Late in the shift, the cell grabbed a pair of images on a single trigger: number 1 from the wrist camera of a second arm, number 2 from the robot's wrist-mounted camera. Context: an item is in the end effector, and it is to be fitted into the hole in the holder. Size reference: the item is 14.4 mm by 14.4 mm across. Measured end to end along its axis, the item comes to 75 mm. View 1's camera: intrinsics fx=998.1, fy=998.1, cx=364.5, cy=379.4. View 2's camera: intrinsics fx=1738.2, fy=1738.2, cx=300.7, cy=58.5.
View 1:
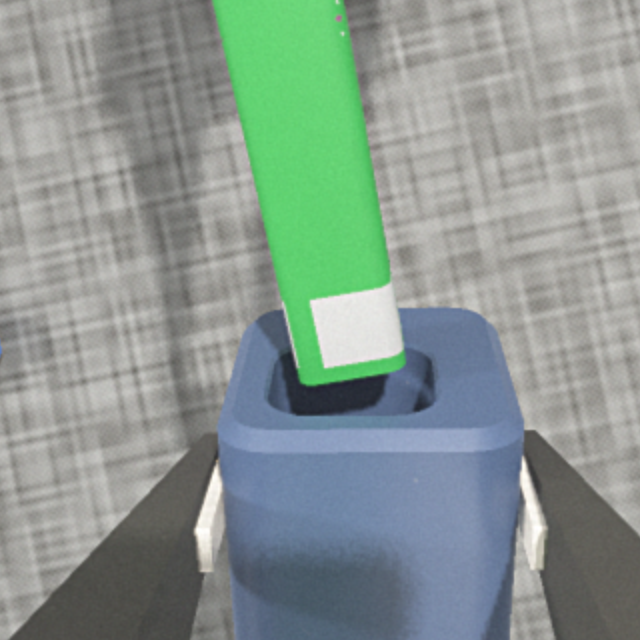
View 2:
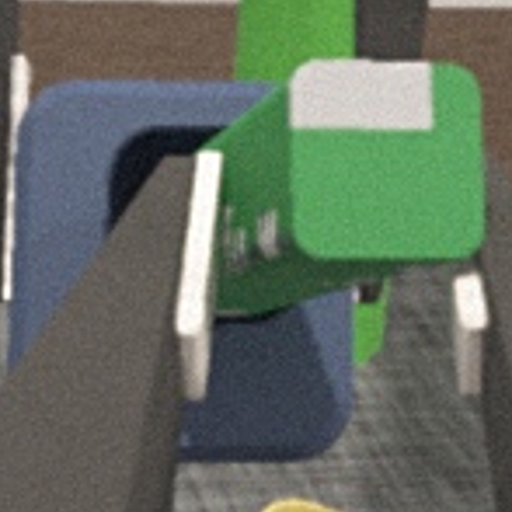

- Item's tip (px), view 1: (352, 356)
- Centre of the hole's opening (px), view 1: (352, 375)
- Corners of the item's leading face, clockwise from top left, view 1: (303, 343), (401, 326), (407, 370), (299, 388)
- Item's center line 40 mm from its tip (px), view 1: (292, 59)
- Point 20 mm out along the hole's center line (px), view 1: (350, 233)
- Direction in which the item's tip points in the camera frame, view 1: [0.17, 0.88, 0.44]
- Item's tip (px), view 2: (204, 251)
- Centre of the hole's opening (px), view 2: (204, 225)
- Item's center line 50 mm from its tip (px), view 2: (308, 199)
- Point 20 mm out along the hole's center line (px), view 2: (206, 206)
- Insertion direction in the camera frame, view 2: [-0.07, 0.19, 0.98]
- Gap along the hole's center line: 2 mm
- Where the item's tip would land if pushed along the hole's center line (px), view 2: (204, 252)
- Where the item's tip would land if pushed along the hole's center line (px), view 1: (352, 366)
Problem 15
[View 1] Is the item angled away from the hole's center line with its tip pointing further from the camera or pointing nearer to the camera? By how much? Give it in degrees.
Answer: 0°
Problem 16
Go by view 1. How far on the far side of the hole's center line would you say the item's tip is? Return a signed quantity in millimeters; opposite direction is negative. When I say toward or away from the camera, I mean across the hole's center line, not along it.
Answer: 3
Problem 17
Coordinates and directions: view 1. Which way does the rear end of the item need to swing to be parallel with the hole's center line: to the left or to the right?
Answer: Right
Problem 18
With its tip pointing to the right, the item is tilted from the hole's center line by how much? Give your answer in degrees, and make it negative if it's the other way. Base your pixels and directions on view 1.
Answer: 10
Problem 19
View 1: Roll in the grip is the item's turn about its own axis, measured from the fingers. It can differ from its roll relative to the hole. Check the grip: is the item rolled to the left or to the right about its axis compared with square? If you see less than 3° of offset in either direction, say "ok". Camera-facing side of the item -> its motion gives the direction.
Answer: ok
